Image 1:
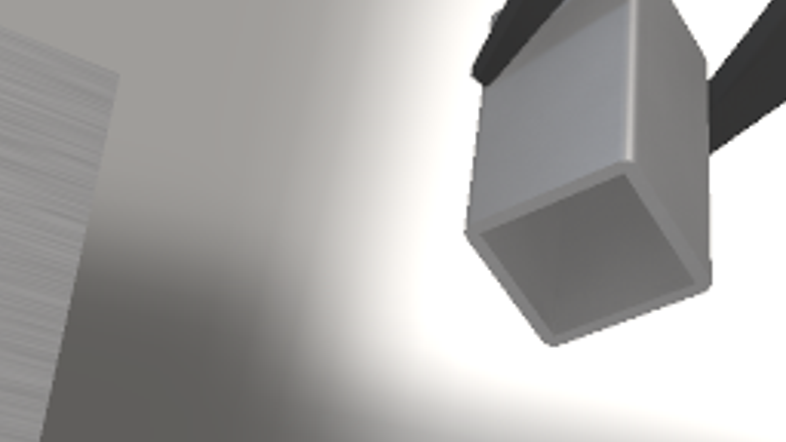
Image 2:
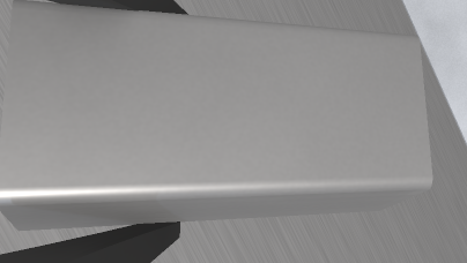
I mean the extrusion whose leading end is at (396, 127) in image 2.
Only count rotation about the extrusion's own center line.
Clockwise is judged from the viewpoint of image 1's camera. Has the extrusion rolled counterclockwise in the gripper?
no
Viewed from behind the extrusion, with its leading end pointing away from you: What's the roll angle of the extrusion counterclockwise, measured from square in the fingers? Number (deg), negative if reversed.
15
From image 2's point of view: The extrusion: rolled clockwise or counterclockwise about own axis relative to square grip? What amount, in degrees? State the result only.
counterclockwise, 15 degrees
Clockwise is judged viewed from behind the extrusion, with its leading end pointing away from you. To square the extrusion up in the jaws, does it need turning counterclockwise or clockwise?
clockwise
